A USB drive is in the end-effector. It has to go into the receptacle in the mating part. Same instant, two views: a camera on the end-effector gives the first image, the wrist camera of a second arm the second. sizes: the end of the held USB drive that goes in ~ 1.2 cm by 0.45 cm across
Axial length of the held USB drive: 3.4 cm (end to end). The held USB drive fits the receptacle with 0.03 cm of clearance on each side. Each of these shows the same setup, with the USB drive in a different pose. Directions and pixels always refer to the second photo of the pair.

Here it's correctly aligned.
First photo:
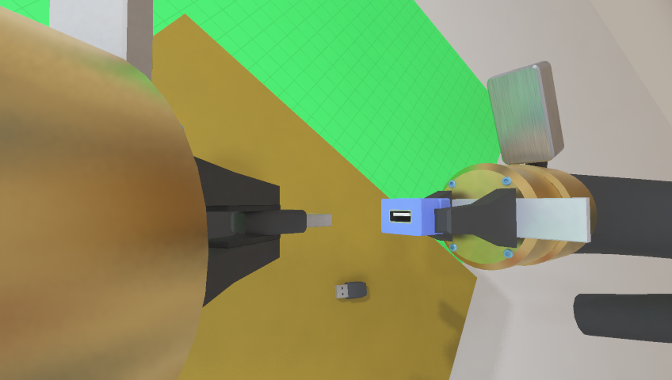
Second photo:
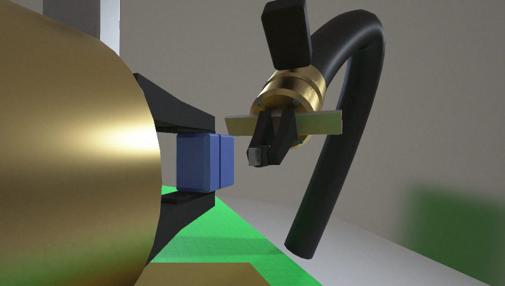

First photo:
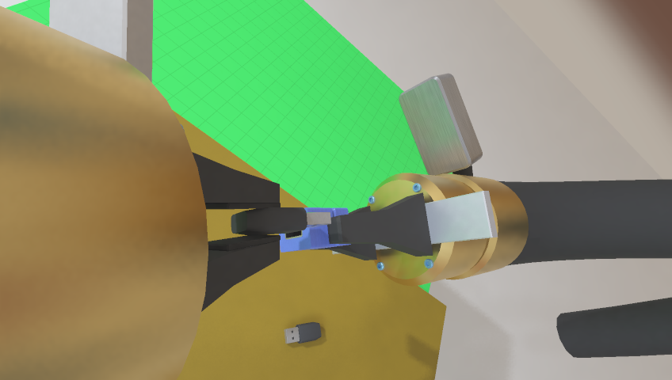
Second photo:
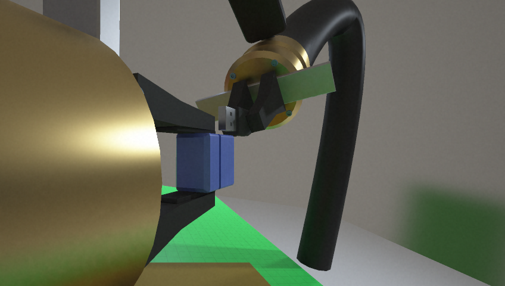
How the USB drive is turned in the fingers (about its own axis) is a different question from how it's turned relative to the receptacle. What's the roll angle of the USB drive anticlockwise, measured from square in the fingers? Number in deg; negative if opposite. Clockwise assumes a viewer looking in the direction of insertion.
10

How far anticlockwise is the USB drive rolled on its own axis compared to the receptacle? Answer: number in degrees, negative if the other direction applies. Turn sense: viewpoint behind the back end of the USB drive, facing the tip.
-1

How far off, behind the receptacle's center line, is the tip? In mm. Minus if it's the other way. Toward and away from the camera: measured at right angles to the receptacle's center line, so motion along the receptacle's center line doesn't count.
0
